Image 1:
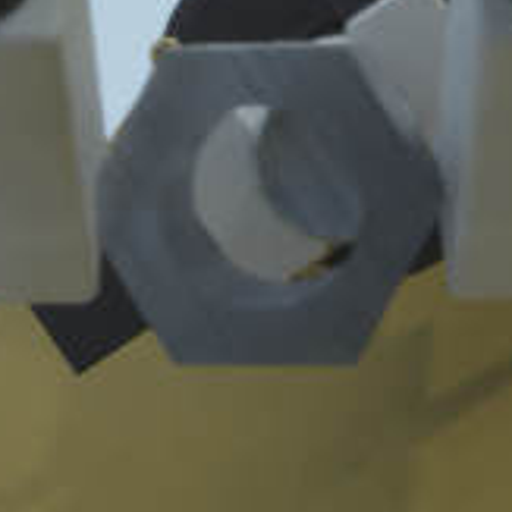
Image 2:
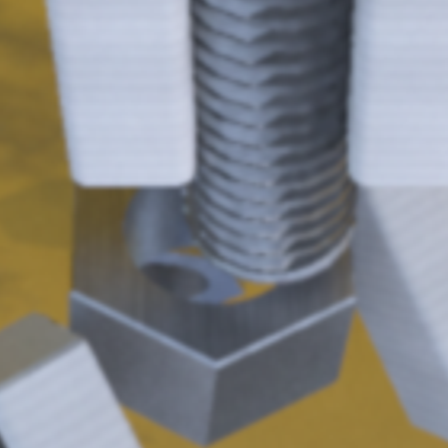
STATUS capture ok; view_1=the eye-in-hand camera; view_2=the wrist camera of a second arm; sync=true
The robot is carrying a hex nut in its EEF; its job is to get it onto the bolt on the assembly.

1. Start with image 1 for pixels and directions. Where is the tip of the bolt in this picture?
[337, 157]
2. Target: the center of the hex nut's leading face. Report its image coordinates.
[285, 189]
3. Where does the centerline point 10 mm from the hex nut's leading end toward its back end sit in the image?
[266, 203]
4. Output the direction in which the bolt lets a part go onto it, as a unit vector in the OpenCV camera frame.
[0.02, -0.10, 0.99]
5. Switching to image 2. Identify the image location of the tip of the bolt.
[271, 215]
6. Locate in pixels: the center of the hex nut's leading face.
[213, 229]
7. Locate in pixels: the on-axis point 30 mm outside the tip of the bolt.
[271, 380]
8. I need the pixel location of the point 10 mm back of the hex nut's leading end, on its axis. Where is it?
[205, 292]
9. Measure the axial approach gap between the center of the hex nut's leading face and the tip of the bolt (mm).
1.8 mm
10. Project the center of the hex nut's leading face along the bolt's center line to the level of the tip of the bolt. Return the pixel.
[212, 218]
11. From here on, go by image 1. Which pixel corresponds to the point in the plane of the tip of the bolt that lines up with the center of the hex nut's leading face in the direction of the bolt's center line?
[285, 187]
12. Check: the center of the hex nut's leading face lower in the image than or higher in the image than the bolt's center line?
Lower
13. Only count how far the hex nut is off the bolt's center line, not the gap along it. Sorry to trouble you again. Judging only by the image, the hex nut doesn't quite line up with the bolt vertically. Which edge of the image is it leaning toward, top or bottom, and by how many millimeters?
Bottom, 2.7 mm
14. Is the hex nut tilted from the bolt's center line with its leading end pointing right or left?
Right
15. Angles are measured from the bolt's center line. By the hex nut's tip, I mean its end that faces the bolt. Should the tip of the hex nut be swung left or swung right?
It should be swung left.
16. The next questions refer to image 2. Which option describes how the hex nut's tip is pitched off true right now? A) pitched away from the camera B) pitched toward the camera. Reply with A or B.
A
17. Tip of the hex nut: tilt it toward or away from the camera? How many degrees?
Toward, 2.9°
